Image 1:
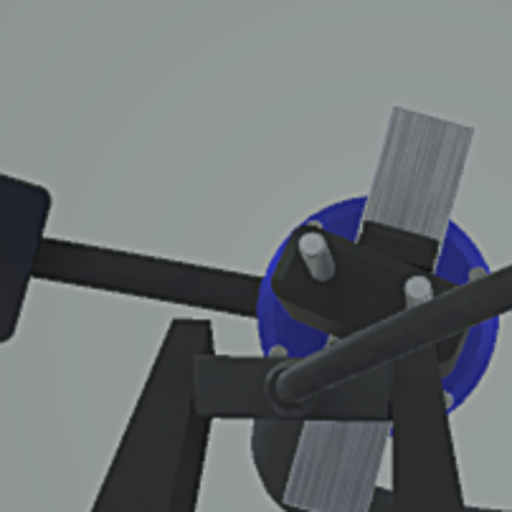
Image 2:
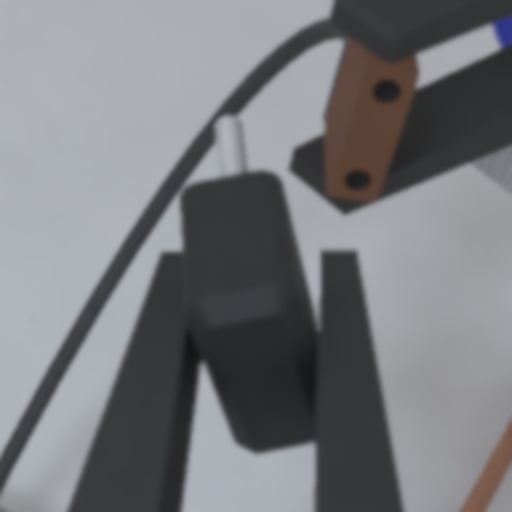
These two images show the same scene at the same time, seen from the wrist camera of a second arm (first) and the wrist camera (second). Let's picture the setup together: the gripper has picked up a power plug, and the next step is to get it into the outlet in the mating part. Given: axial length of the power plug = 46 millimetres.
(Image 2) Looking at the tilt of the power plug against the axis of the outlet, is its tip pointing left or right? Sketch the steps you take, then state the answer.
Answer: Tip at (241, 166)
30 mm back along its center line: (256, 303)
If it were straight, that would be at (236, 295)
The difference has a component of 19.6 px right
At about 6.83 px/mm, that's 19.6 / 6.83 = 2.9 mm
Its tail end leans asin(2.9 / 30) = 6° that way, so its tip points left
Final answer: Left
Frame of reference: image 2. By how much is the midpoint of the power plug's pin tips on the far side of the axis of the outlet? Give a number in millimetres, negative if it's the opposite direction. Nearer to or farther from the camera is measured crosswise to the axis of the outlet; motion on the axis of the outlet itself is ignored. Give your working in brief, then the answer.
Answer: Tip at (241, 166), outlet at (371, 137)
Gap along the axis ≈ 2.3 mm
Pushed straight in, it lands at (241, 158)
Its miss has a component of 17.2 px farther from the camera
Scale that way ≈ 4.71 px/mm
Offset = 17.2 / 4.71 = 3.7 mm
Final answer: 3.7
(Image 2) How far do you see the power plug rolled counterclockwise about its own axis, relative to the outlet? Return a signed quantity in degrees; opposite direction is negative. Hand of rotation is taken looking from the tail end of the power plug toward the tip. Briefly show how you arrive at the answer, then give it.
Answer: Across its tip, its midline runs from (228, 169) to (253, 164)
Matched to the outlet, that would run from (228, 165) to (253, 167)
So it's rolled about 22° counterclockwise
Final answer: 22
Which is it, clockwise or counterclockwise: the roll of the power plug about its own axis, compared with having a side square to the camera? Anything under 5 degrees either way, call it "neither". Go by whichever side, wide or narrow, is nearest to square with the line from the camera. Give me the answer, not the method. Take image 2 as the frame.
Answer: Counterclockwise
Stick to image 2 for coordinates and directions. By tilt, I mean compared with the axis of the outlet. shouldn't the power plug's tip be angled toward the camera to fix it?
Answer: no
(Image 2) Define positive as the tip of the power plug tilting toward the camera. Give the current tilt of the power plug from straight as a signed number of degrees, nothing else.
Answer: 4
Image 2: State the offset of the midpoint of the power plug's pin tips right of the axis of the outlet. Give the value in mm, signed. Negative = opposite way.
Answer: -21.9
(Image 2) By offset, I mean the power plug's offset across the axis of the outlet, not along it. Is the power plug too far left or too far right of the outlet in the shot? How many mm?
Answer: Left, 21.9 mm
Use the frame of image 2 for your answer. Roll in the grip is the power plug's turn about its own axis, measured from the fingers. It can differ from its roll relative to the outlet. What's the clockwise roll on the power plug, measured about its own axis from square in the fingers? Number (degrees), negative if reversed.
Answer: -7
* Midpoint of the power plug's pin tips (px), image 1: (364, 266)
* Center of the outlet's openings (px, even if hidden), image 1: (306, 389)
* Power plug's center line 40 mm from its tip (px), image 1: (377, 312)
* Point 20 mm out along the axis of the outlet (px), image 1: (315, 390)
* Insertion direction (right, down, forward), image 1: [0.01, -0.06, -1.00]
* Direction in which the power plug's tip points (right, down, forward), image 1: [-0.03, -0.17, -0.99]
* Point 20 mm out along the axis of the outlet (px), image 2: (380, 216)
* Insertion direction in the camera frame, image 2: [-0.07, -0.67, 0.74]
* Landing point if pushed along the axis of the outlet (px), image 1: (364, 264)
